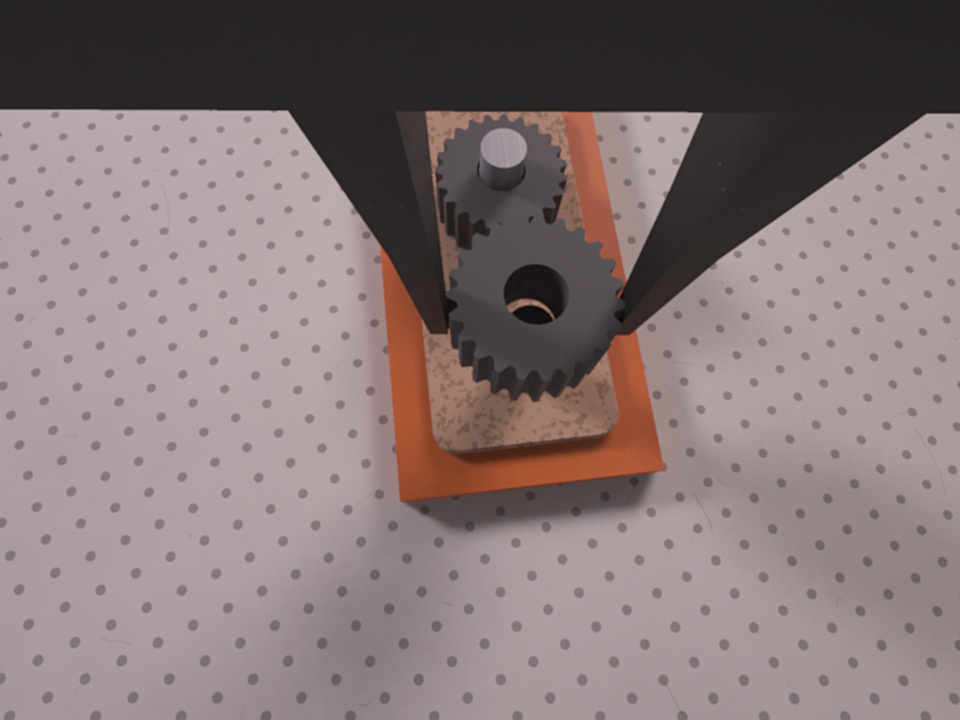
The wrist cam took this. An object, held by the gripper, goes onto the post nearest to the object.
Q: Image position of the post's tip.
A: (530, 328)

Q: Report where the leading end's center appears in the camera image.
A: (526, 325)

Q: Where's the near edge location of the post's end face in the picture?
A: (523, 351)

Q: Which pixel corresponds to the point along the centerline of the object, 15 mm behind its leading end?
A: (533, 303)

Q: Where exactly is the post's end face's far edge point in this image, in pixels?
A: (537, 305)

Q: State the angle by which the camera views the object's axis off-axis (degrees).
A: 21

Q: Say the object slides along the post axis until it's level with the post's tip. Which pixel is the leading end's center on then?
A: (526, 328)

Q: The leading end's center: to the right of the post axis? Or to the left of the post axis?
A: Left

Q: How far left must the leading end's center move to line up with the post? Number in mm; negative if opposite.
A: -1.1
